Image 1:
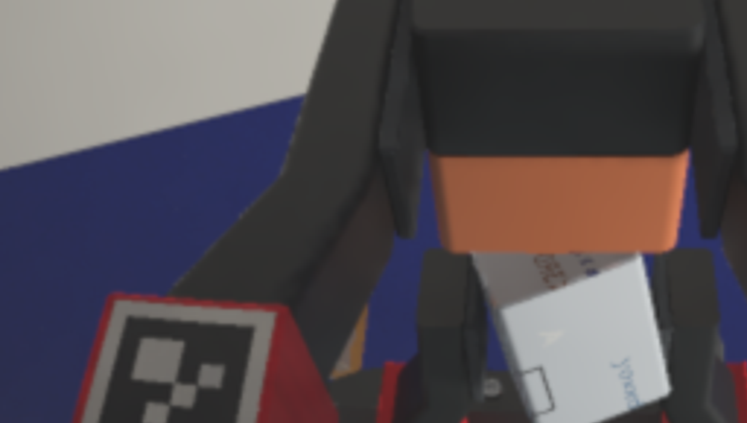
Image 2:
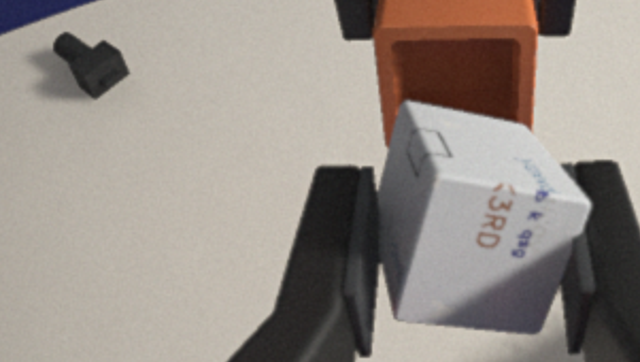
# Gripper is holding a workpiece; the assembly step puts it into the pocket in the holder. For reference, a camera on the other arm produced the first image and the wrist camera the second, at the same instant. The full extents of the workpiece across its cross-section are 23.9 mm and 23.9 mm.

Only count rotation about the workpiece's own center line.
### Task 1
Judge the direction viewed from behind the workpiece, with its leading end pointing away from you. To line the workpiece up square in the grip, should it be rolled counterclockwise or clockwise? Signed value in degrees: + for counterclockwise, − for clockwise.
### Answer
17.4
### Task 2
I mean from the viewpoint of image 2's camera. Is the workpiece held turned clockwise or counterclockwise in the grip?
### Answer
Clockwise
